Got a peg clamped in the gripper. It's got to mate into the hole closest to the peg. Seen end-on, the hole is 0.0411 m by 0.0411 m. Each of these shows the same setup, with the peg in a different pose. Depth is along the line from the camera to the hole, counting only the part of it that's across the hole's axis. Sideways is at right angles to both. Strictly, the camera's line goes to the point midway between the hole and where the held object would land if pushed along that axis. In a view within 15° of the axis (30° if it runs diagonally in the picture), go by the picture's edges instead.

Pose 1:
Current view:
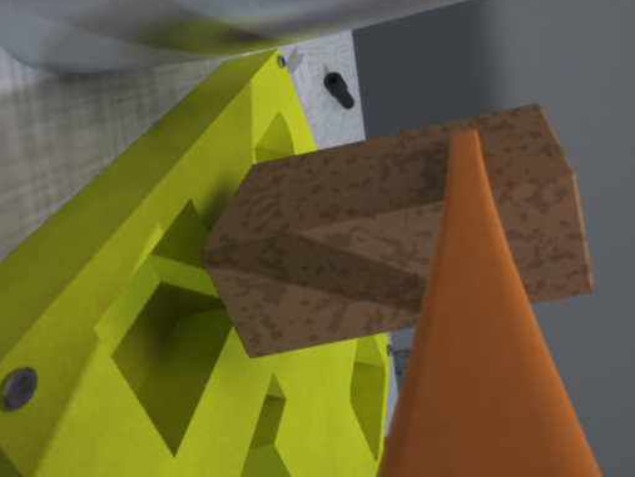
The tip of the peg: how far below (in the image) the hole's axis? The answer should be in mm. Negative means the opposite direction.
-11.4

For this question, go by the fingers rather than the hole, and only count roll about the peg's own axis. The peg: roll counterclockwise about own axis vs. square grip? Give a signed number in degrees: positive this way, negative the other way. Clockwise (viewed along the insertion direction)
0

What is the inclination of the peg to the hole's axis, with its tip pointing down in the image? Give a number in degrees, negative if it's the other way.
-1

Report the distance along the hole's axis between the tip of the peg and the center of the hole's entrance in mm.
11.0 mm

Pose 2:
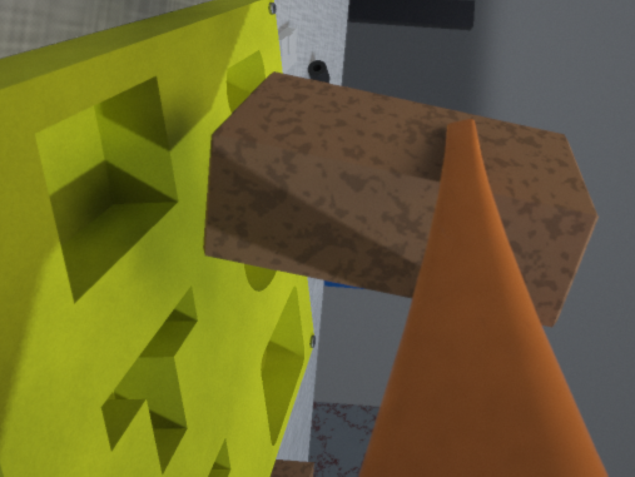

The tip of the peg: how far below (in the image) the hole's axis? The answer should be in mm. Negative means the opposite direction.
-4.2

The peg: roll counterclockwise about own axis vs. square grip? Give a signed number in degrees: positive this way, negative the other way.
-1

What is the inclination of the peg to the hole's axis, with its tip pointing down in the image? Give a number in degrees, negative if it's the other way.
-14

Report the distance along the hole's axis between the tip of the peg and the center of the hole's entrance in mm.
25.7 mm

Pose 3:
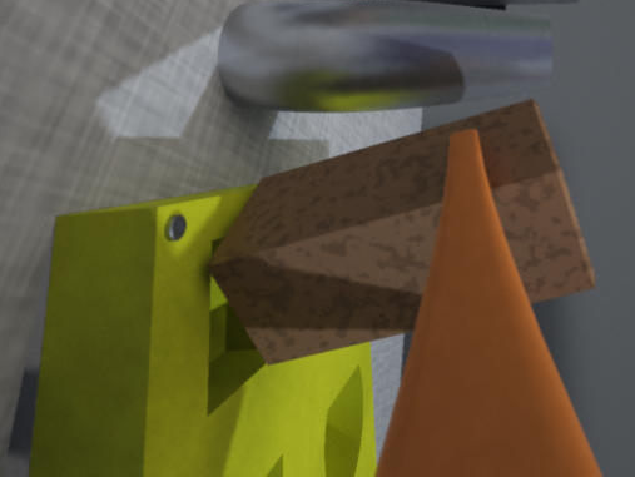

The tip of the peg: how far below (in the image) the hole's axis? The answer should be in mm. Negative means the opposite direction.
-9.3

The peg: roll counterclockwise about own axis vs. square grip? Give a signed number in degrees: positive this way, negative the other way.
0

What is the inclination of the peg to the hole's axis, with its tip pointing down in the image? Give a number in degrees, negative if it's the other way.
9

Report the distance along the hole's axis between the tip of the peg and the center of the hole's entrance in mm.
3.9 mm

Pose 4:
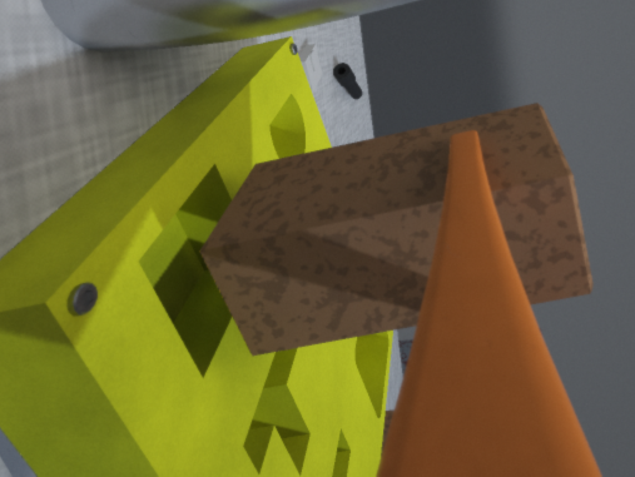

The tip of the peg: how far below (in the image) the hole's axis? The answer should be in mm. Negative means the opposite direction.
0.0

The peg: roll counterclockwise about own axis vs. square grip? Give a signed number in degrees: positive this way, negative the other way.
0

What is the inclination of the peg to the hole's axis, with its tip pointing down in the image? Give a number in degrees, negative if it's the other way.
0

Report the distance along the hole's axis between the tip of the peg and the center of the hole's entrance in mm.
12.9 mm

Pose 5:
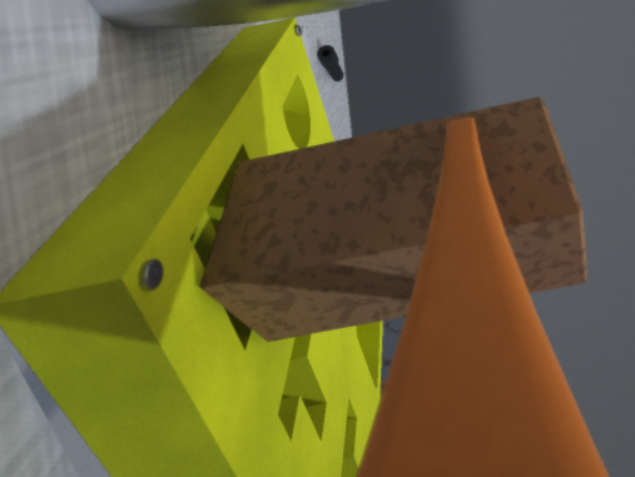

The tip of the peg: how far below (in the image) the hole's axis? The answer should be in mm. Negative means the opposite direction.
3.7

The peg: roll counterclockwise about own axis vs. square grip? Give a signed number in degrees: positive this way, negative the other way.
20

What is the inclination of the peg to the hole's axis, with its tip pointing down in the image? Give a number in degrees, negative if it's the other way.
0

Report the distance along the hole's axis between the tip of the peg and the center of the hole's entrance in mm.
2.2 mm

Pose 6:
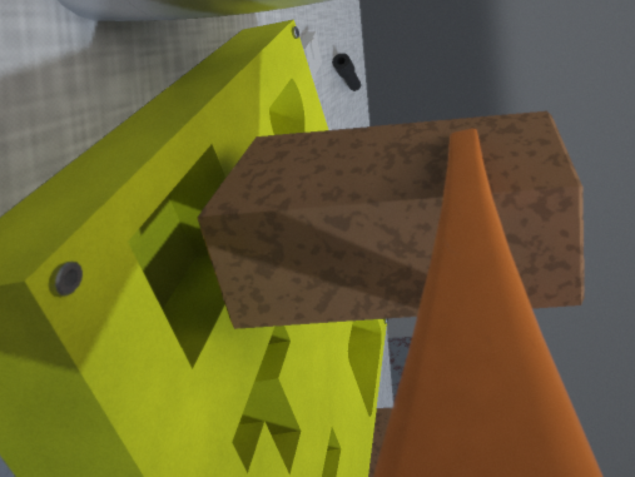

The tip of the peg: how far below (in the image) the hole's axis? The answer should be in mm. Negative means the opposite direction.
-3.7

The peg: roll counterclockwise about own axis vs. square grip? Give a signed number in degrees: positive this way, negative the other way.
0

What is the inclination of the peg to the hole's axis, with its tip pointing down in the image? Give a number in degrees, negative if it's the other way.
-5

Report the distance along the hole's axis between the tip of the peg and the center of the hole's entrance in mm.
9.1 mm

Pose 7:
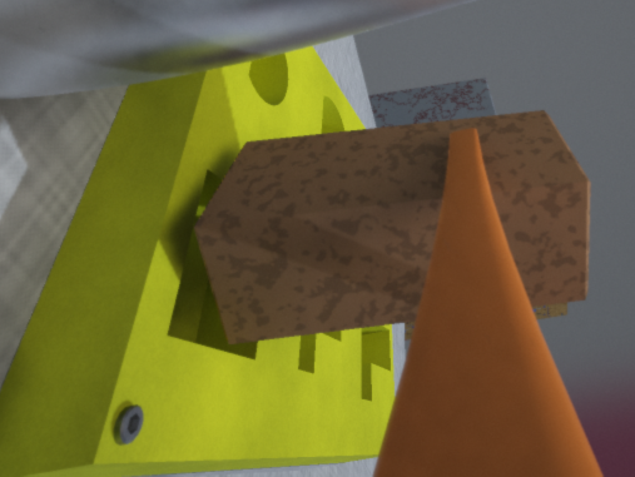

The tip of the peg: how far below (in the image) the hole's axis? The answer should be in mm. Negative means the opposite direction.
-7.9

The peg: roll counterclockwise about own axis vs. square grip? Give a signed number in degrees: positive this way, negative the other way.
0

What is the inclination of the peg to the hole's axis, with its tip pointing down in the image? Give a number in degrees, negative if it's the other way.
-5

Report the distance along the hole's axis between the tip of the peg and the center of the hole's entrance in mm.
5.8 mm

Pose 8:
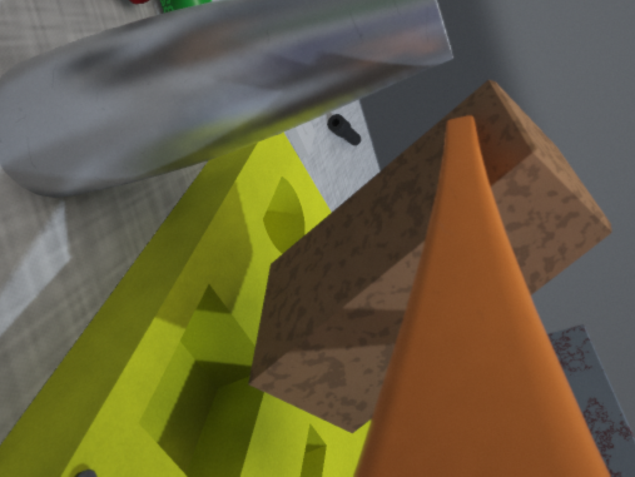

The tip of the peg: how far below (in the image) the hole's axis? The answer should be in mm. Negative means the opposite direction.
-2.6

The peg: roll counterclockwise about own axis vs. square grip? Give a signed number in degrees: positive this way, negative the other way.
6

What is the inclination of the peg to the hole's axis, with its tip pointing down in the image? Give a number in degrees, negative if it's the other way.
14

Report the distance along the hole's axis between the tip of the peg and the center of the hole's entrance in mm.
27.0 mm
